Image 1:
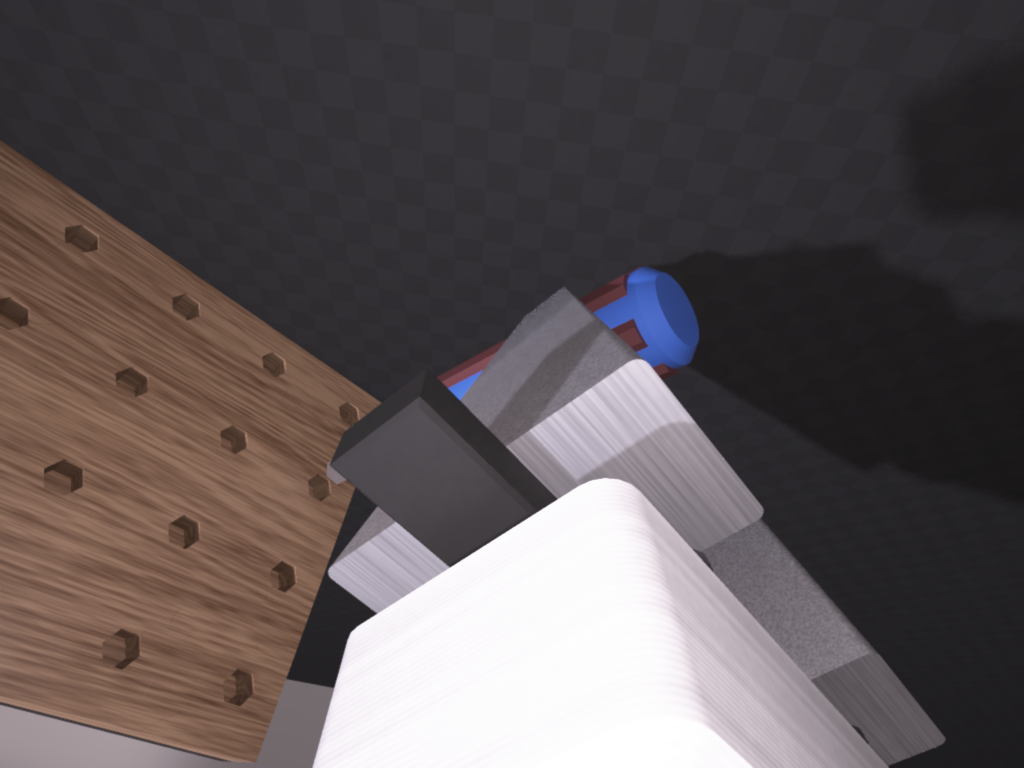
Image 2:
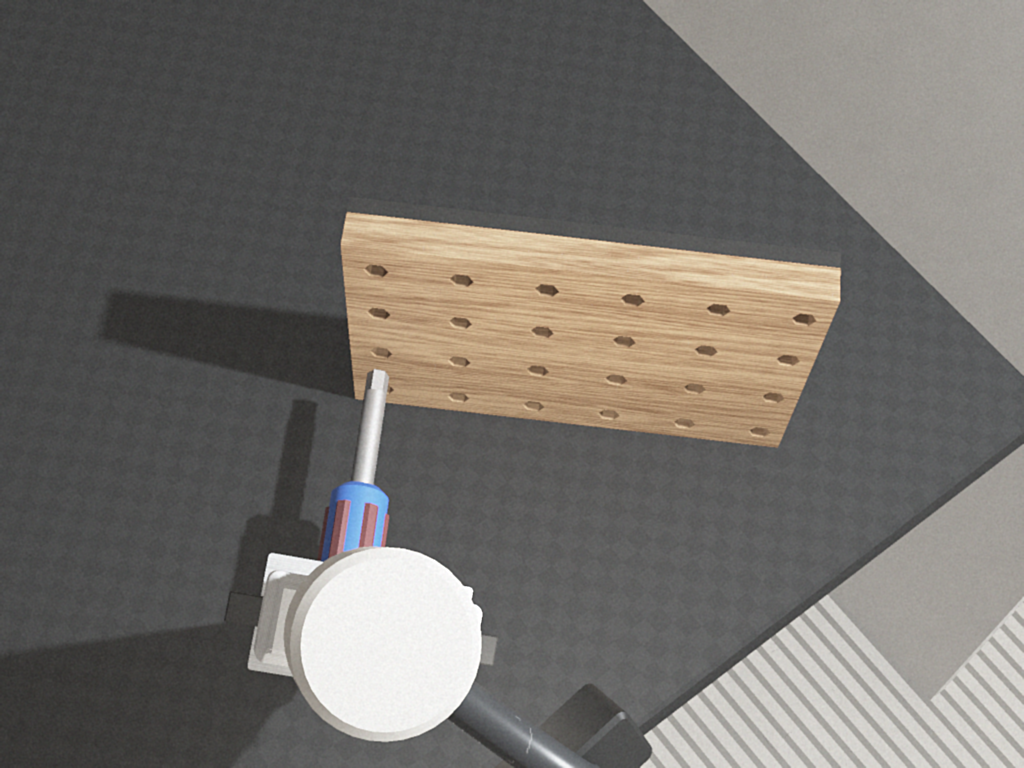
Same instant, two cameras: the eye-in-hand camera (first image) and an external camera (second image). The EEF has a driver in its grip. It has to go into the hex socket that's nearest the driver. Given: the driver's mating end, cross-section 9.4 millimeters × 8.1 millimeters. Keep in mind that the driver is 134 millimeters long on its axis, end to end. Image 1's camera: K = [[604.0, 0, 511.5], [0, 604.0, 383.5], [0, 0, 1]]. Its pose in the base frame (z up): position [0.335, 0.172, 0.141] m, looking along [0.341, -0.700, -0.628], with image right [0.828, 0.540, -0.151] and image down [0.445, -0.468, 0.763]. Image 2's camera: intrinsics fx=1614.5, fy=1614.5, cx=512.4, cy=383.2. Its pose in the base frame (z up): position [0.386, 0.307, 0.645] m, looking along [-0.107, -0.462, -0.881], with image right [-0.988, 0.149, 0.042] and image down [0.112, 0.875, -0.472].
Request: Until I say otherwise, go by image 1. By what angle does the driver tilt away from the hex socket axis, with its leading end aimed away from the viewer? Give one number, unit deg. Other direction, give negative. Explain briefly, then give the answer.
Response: Leading end at (336, 471)
50 mm back along its center line: (428, 427)
If it were straight, that would be at (430, 429)
The difference has a component of 1.2 px toward the viewer
At about 2.4 px/mm, that's 1.2 / 2.4 = 0.5 mm
Its tail end leans asin(0.5 / 50) = 1° that way, so its leading end points away from the viewer
So: 1
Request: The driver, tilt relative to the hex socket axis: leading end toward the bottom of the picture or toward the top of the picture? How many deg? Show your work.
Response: Leading end at (336, 471)
50 mm back along its center line: (428, 427)
If it were straight, that would be at (430, 429)
The difference has a component of 1.9 px toward the top of the picture
At about 3.35 px/mm, that's 1.9 / 3.35 = 0.6 mm
Its tail end leans asin(0.6 / 50) = 1° that way, so its leading end points toward the bottom of the picture
So: 1° down
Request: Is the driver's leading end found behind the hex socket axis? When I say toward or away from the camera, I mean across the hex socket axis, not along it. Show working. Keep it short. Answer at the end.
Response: Image 1: leading end at (336, 471), hex socket at (319, 487)
Image 2: leading end at (378, 373), hex socket at (381, 352)
Let g be the gap along the axis, d the offset away from image 1's camera, and s the offset downward in image 1
s ≈ -2.6 mm
In image 1 it looks 7.1 mm out along the axis: 0.56 g + 0.83 d + 0.01 s = 7.1
In image 2 it looks 8.9 mm out along the axis: 0.88 g + 0.4 d - 0.27 s = 8.9
Solving: g = 7.8 mm, d = 3.3 mm
So: Yes
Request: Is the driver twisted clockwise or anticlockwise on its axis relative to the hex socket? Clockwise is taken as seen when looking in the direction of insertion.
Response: Clockwise
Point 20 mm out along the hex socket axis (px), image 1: (352, 472)
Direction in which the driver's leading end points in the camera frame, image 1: [-0.72, 0.35, 0.60]
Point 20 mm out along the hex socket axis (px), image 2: (374, 394)
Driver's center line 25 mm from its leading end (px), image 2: (370, 425)
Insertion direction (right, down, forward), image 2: [0.11, -0.87, 0.47]
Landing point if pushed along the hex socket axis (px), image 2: (381, 357)
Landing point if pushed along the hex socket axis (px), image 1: (324, 477)
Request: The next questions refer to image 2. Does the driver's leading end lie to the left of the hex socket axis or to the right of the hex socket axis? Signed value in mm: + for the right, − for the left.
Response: 0.3
